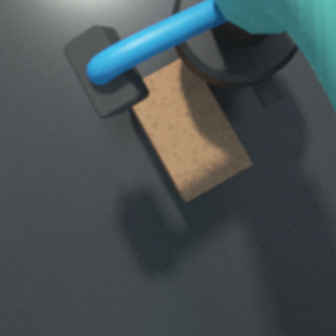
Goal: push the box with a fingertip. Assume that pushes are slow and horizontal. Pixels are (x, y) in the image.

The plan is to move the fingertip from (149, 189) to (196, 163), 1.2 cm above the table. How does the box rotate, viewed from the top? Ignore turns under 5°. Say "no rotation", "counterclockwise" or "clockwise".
counterclockwise

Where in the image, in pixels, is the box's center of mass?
(185, 128)
